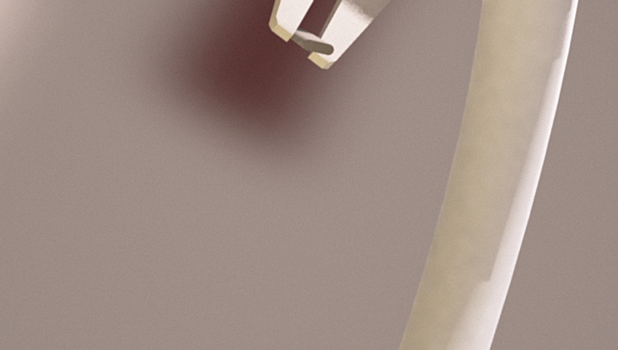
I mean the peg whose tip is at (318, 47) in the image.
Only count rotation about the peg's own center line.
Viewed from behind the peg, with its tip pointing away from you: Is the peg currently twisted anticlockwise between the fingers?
No
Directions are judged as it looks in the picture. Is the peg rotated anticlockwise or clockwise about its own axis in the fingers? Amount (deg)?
Anticlockwise, 24°
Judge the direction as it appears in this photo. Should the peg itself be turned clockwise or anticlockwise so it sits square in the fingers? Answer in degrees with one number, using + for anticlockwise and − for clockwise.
-24
